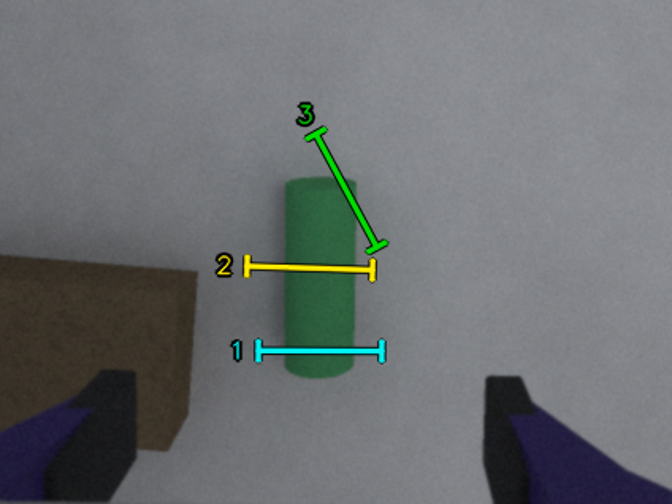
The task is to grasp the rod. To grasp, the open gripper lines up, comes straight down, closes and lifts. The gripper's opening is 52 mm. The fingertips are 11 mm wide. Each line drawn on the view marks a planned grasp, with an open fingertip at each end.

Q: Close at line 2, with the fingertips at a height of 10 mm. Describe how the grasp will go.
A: It's held firmly, and lifts cleanly.
